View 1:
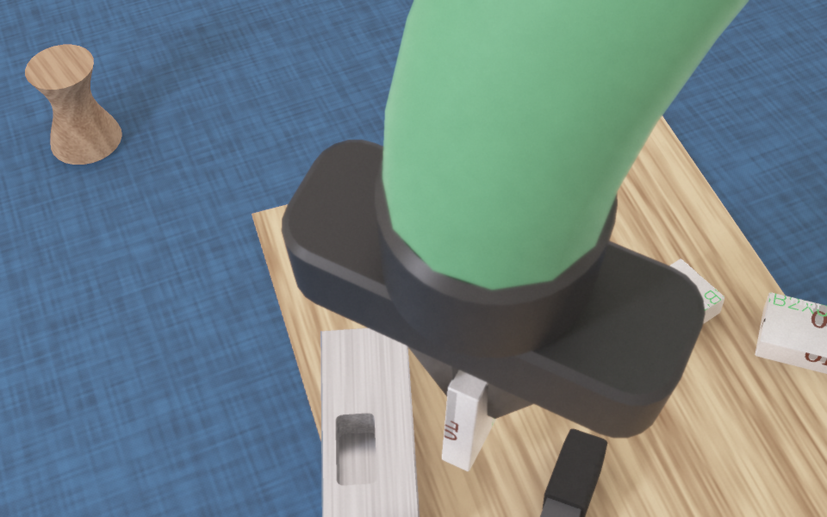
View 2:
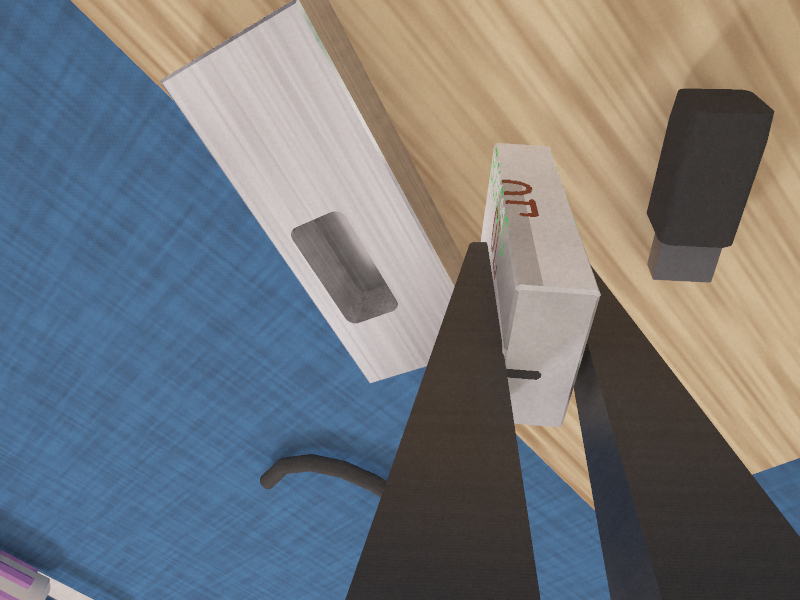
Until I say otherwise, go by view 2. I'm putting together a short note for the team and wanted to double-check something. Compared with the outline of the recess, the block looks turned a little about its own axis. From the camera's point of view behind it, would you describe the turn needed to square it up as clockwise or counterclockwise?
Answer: Counterclockwise
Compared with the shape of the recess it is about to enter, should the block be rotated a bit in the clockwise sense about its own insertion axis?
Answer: No
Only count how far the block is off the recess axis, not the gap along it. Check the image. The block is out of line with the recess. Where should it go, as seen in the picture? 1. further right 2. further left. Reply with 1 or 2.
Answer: 2
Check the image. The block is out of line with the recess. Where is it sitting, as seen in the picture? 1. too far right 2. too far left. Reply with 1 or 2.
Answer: 1
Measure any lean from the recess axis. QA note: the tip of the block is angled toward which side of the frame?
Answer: Left
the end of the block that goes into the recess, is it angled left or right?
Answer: left
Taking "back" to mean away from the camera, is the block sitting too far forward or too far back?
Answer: too far forward
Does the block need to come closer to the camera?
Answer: No.
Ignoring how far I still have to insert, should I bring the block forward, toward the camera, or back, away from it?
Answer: I should bring it back.
